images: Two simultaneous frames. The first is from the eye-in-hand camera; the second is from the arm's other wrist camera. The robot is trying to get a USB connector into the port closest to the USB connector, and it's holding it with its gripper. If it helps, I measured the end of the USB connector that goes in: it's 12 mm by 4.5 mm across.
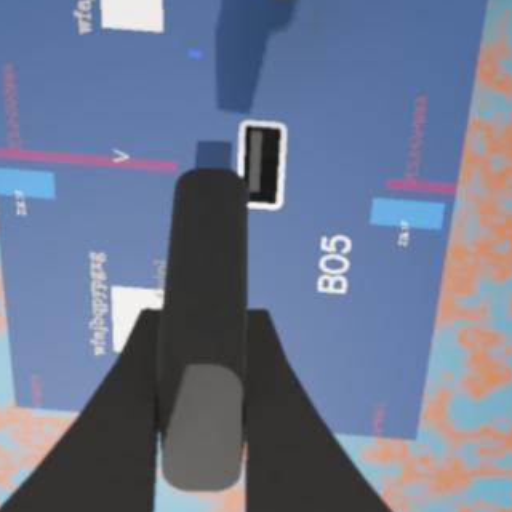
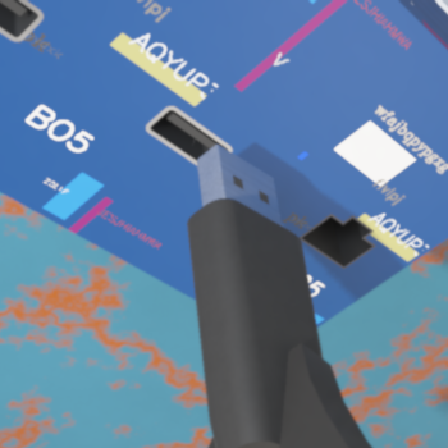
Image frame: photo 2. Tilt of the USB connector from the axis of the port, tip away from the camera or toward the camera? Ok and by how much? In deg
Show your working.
If it were straight, the USB connector would be seen about 43° from end-on
It's seen about 48° from end-on
Its back end leans 48 - 43 = 5° away from the camera, so its tip points toward the camera
=> toward, 5°
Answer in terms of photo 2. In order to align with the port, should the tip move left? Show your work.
Tip at (235, 168), port at (189, 139)
Gap along the axis ≈ 9.3 mm
Pushed straight in, it lands at (228, 127)
Its miss has a component of 39.8 px right
Scale that way ≈ 6.5 px/mm
Offset = 39.8 / 6.5 = 6.1 mm
=> yes
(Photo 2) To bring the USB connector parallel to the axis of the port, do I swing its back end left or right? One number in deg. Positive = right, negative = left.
1
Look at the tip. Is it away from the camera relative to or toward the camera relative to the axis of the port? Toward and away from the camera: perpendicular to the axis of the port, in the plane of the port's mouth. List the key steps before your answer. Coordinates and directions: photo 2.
Photo 2: tip at (235, 168), port at (189, 139)
Photo 1: tip at (214, 181), port at (261, 165)
Let g be the gap along the axis, d the offset away from photo 2's camera, and s the offset to the right in photo 2
s ≈ 6.1 mm
In photo 2 it looks 5.1 mm out along the axis: 0.66 g + 0.76 d - 0.02 s = 5.1
In photo 1 it looks 2.9 mm out along the axis: 0.54 g - 0.7 d - 0.47 s = 2.9
Solving: g = 9.2 mm, d = -1.1 mm
=> toward
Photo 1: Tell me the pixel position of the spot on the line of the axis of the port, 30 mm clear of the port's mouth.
(242, 300)
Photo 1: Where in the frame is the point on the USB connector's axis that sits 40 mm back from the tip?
(204, 371)
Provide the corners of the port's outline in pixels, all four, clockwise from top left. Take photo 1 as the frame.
(244, 124), (281, 127), (277, 205), (241, 202)
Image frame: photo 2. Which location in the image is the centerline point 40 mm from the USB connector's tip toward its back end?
(270, 400)
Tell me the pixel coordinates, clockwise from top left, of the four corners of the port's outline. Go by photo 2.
(148, 128), (170, 108), (229, 150), (207, 168)
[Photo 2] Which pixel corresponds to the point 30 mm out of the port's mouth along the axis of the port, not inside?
(211, 284)
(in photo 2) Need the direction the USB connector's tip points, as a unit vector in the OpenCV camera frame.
[-0.16, -0.85, 0.51]
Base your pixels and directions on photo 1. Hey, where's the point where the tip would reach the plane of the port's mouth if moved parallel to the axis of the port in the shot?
(221, 144)
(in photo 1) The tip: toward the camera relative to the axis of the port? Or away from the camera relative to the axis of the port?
toward
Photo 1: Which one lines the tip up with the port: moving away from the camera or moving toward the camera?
away
